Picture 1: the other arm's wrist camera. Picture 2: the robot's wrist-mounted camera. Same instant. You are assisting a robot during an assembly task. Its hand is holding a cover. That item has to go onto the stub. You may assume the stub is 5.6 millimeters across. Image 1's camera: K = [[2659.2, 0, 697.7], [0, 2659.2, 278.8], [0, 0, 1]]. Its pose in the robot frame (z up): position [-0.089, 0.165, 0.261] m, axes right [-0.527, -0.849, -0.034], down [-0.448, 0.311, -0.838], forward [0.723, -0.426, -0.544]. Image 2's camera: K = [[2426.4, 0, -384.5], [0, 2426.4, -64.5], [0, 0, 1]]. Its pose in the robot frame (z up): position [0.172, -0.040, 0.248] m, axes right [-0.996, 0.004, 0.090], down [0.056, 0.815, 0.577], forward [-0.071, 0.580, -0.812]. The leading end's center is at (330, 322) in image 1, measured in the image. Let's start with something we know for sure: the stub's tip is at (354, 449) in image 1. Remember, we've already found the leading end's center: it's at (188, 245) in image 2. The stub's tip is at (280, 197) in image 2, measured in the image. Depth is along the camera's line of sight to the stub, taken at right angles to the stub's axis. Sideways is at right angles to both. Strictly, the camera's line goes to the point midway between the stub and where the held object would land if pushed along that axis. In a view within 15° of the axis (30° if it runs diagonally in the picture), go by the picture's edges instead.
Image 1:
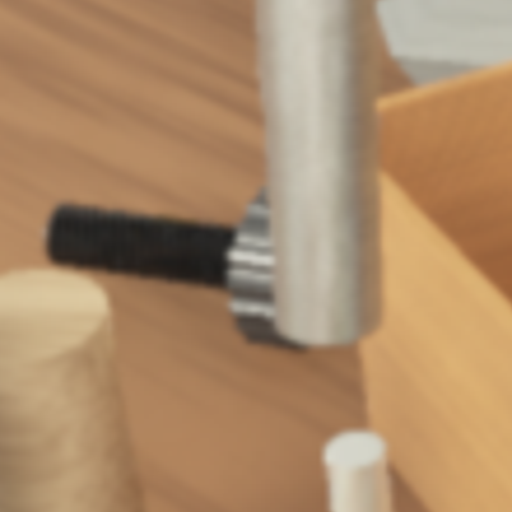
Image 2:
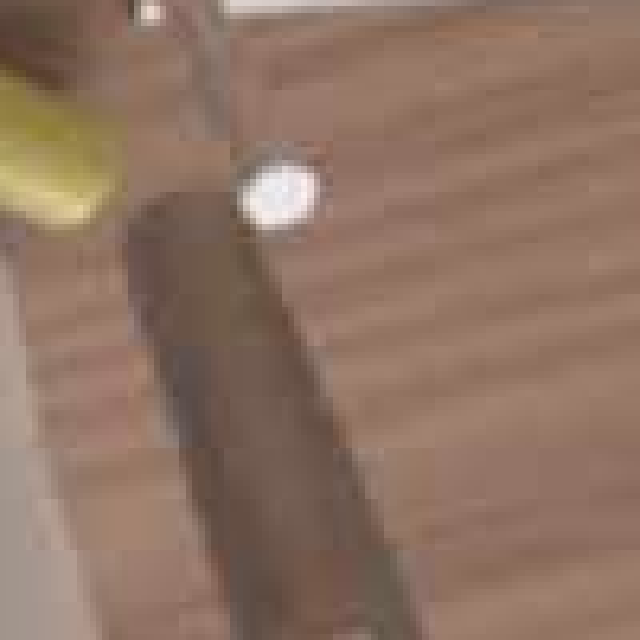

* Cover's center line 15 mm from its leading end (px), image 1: (324, 182)
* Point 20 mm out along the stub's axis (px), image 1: (332, 276)
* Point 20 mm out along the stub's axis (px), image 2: (366, 380)
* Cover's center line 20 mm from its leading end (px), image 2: (249, 417)
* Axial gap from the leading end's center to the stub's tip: 8.0 mm
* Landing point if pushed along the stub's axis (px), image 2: (159, 175)
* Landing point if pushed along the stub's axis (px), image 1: (339, 389)
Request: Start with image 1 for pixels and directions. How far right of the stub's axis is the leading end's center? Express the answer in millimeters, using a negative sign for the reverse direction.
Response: -0.8
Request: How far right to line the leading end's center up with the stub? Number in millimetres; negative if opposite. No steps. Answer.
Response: 0.8
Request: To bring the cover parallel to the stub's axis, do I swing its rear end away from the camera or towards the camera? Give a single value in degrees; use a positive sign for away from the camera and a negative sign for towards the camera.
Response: -7
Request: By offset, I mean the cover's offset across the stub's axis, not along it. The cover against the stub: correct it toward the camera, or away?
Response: toward the camera
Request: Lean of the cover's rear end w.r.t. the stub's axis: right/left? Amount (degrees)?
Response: 5 degrees right
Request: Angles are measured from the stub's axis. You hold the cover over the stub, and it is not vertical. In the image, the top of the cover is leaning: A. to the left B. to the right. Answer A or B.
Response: B
